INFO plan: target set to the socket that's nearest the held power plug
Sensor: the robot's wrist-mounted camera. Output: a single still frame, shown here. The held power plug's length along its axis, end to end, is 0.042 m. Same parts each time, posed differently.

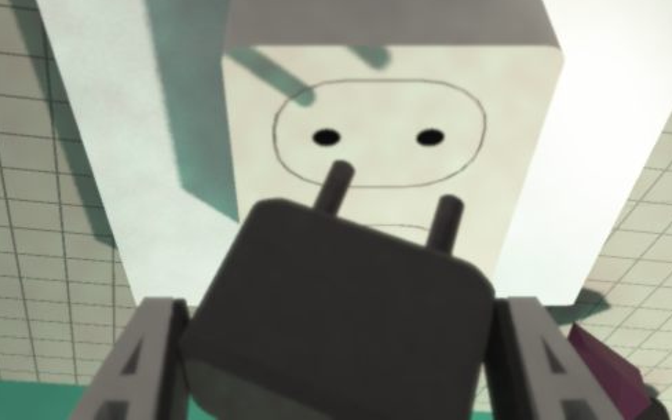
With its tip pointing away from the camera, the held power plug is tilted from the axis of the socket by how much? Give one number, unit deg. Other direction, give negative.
4.4
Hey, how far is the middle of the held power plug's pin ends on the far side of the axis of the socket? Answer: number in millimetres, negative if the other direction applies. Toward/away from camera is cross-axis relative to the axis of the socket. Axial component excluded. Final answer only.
-0.9
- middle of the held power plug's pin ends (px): [397, 183]
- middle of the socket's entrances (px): [378, 137]

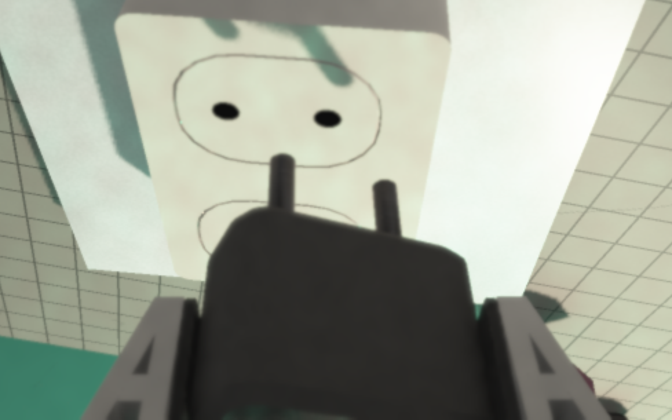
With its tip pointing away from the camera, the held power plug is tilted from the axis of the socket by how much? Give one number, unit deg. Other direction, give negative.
0.7
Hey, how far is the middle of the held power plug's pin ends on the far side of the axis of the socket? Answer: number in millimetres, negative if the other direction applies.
-1.3
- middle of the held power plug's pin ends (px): [334, 172]
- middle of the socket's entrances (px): [276, 115]
